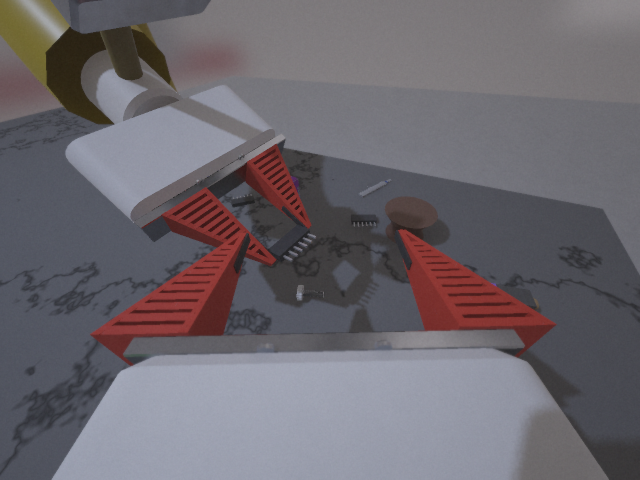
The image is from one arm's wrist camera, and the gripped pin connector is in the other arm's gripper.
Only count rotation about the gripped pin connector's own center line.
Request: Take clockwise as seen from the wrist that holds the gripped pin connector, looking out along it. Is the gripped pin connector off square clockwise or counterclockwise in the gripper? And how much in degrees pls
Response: counterclockwise, 4.3°
